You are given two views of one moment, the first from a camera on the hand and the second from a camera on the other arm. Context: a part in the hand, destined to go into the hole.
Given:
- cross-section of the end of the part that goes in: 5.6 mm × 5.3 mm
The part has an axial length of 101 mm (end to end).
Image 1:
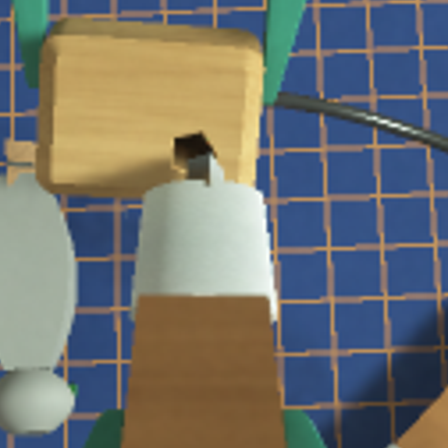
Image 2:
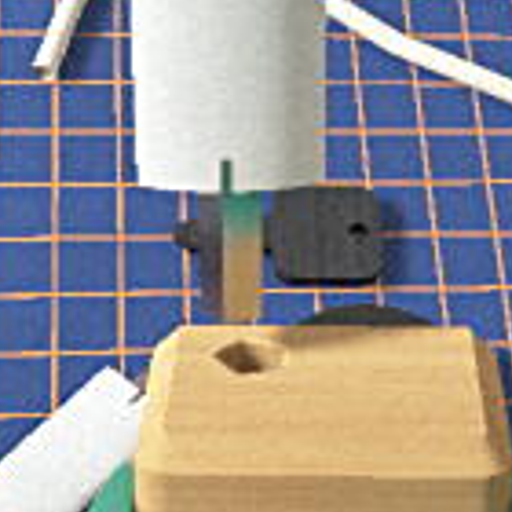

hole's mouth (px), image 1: [192, 153]
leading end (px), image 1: [203, 171]
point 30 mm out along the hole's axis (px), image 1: [190, 216]
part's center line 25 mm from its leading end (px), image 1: [203, 225]
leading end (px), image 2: [234, 311]
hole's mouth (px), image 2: [253, 355]
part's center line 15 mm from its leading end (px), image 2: [231, 155]
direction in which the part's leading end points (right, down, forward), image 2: [-0.02, 0.90, 0.43]
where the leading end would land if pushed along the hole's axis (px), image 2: [234, 347]
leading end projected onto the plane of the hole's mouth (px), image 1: [203, 164]
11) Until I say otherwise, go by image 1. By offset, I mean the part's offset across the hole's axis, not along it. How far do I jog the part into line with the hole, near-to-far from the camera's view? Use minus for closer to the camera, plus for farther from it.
-2 mm
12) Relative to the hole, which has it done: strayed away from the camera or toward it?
away
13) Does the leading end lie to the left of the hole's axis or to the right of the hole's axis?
right
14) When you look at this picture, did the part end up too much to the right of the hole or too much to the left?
right
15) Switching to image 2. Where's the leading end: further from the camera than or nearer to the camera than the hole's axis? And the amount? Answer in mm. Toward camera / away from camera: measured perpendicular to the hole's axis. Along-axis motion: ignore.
2 mm further
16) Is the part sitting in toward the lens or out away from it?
out
